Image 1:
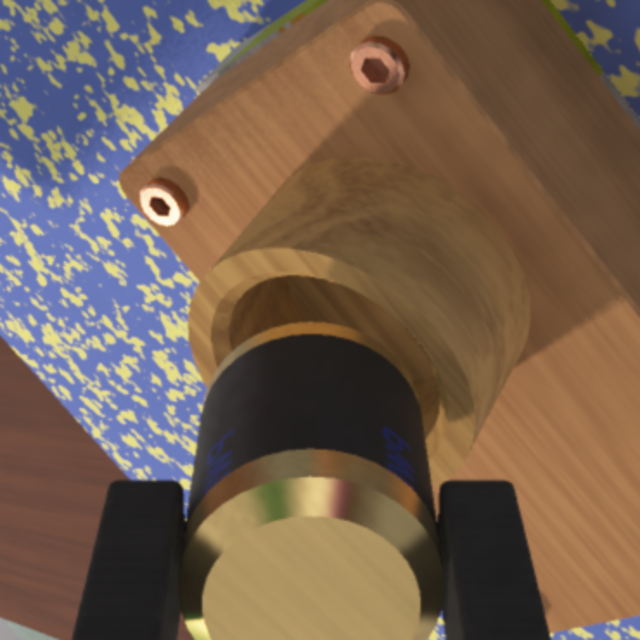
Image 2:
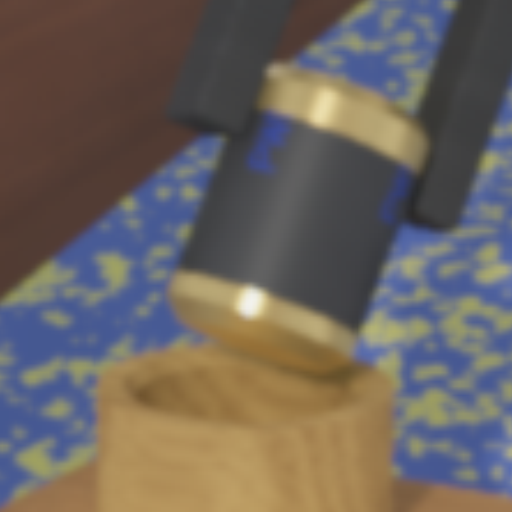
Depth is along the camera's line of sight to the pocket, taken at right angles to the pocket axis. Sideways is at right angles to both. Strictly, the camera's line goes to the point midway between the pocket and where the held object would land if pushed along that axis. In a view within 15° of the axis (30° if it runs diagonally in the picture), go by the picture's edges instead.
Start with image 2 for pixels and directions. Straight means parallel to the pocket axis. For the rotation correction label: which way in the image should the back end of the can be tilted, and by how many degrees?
Left, 19°
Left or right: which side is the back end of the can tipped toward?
Right
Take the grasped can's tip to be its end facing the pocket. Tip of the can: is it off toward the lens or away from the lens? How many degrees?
Toward the lens, 23°
